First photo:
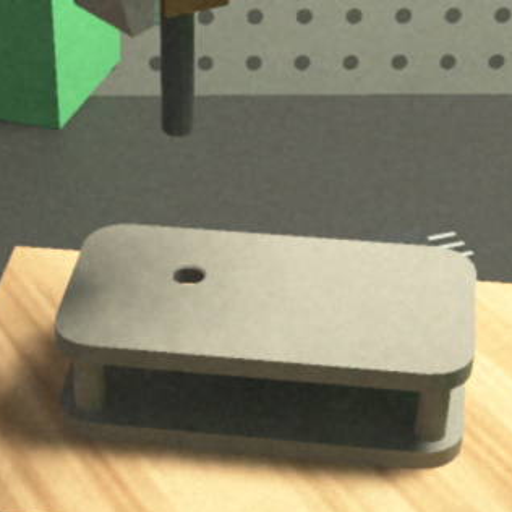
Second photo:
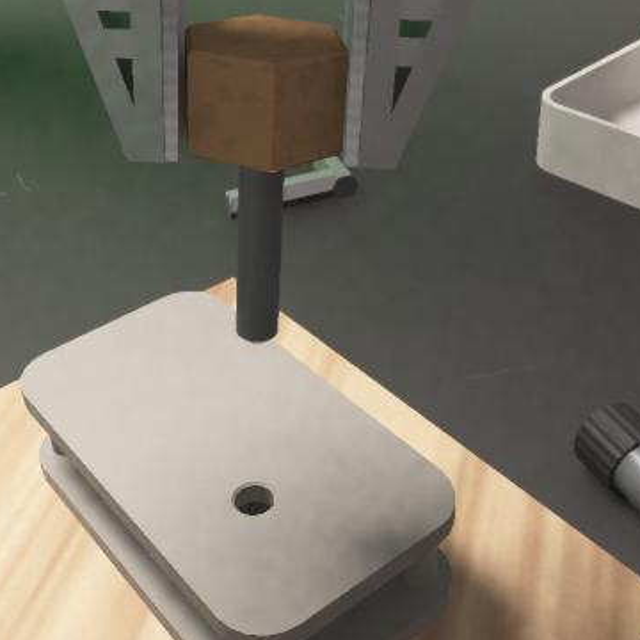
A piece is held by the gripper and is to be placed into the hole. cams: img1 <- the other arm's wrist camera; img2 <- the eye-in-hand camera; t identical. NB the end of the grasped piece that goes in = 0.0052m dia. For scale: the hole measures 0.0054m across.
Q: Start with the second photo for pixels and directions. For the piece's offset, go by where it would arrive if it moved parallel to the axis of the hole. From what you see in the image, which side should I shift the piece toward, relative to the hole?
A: The left

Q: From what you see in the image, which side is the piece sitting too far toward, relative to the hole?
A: The right

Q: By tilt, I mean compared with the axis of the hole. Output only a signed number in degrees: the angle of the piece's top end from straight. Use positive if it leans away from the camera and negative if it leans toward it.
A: 5

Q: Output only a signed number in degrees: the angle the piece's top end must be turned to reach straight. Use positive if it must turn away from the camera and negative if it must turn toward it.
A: -5

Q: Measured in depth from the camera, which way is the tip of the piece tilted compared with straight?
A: Toward the camera

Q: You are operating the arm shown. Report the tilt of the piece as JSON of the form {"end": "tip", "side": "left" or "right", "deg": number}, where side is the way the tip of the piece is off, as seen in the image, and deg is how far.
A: {"end": "tip", "side": "left", "deg": 6}

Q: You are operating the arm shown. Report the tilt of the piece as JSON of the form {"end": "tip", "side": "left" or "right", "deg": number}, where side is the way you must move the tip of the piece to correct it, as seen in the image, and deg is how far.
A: {"end": "tip", "side": "right", "deg": 6}

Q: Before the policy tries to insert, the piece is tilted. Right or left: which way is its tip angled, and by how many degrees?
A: Left, 6 degrees
